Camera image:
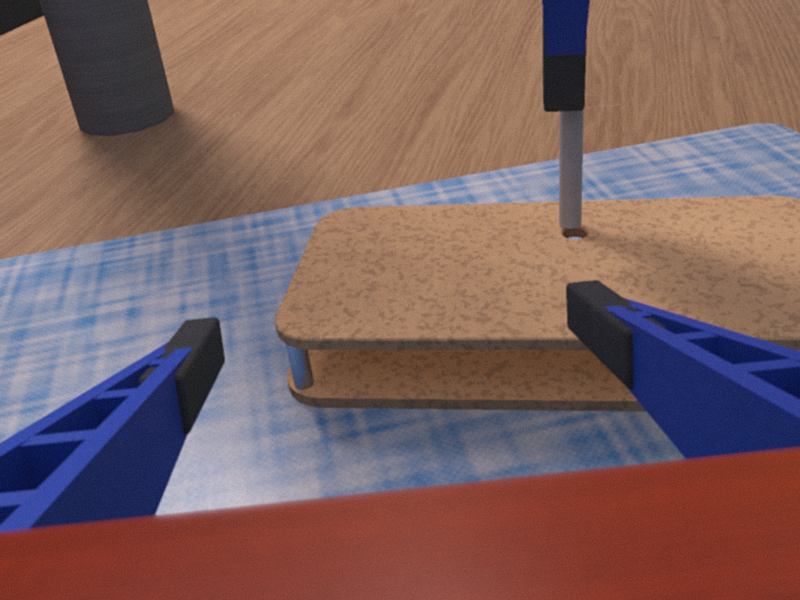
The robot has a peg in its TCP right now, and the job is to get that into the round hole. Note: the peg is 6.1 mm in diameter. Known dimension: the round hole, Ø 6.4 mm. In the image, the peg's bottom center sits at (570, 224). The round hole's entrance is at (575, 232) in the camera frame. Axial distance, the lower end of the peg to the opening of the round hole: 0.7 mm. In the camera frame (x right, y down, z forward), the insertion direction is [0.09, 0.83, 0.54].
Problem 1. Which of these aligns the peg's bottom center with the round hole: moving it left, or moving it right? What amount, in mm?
Right, 1.3 mm

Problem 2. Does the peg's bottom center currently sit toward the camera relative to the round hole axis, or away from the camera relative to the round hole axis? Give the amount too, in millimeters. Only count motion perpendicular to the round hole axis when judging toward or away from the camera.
Away, 3.2 mm

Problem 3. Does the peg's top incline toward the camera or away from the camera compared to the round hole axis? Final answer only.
Away

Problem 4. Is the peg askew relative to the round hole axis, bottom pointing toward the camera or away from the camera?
Toward

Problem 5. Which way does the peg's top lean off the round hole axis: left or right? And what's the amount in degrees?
0°

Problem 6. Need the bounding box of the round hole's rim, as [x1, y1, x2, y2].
[562, 226, 587, 238]

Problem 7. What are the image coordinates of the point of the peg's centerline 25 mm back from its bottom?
(571, 132)

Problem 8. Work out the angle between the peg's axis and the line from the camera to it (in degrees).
71°

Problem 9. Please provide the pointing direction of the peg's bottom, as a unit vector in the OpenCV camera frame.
[0.07, 0.91, 0.40]

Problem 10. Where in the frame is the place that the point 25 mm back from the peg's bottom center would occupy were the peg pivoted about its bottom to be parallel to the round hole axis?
(571, 137)

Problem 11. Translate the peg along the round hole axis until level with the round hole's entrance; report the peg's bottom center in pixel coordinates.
(570, 226)
